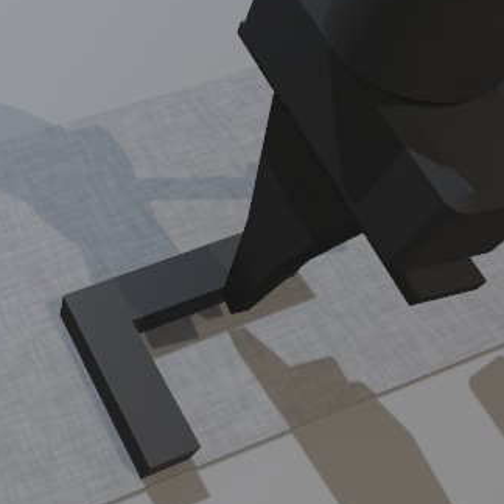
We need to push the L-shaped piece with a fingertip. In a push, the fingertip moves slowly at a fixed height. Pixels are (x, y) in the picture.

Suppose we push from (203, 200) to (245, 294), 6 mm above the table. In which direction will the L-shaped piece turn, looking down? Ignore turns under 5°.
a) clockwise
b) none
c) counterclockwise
a
